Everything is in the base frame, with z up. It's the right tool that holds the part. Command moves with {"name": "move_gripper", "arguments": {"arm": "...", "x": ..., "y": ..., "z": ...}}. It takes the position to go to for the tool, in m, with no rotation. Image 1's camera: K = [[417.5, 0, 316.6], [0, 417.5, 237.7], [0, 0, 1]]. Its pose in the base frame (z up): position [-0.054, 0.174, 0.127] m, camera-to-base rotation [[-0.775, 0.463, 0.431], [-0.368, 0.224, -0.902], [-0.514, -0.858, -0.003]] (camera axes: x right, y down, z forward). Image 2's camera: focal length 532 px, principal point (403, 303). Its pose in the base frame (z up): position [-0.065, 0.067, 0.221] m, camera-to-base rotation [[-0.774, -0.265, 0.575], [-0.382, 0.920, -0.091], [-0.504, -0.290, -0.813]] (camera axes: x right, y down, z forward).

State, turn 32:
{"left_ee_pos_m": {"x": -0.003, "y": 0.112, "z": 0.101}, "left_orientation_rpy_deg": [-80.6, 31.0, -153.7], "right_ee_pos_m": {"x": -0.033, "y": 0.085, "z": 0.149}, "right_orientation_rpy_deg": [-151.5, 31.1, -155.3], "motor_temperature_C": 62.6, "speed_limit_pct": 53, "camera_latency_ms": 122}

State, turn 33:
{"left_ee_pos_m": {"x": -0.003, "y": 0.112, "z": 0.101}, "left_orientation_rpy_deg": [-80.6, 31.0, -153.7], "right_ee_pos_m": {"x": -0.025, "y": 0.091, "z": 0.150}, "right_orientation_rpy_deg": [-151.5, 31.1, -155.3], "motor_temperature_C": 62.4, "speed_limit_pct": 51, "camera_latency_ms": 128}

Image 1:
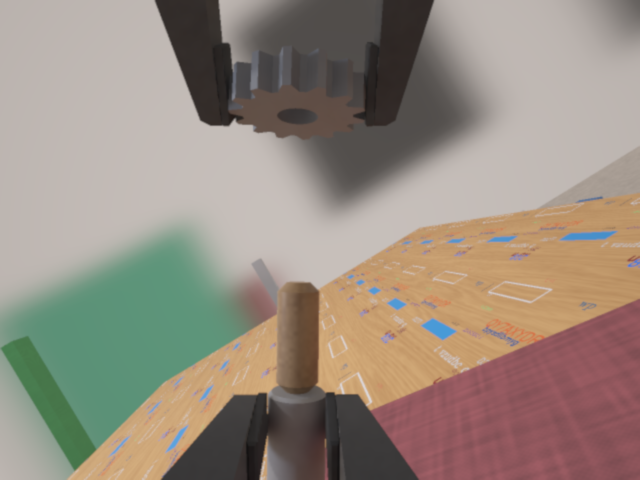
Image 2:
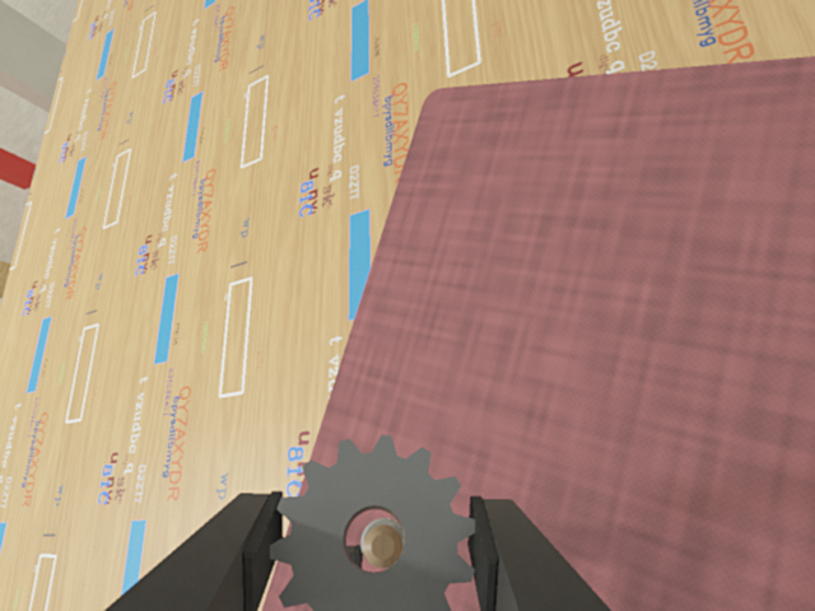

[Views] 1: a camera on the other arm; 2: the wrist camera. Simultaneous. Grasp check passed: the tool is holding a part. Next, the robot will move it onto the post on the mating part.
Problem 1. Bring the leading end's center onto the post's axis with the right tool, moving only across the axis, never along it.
{"name": "move_gripper", "arguments": {"arm": "right", "x": -0.027, "y": 0.093, "z": 0.150}}
